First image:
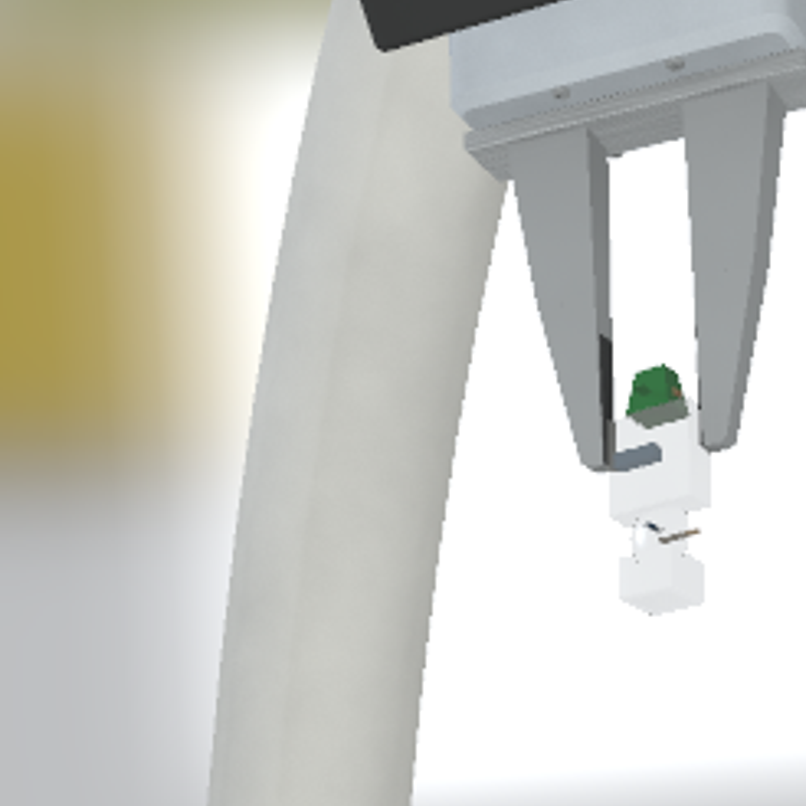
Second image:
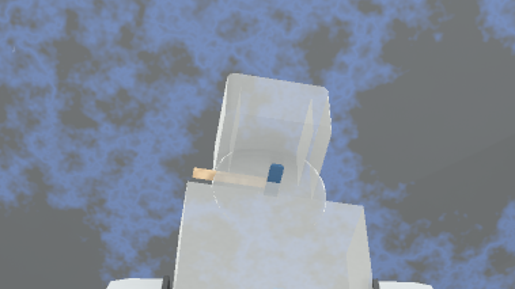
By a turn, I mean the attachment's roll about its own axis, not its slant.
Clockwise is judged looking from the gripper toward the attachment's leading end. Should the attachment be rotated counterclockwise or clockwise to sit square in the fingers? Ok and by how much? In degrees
counterclockwise, 10°
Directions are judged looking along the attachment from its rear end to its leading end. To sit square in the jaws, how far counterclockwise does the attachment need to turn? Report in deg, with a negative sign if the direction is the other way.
10
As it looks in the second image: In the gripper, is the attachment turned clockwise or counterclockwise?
clockwise
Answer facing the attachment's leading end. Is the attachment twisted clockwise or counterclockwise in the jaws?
counterclockwise
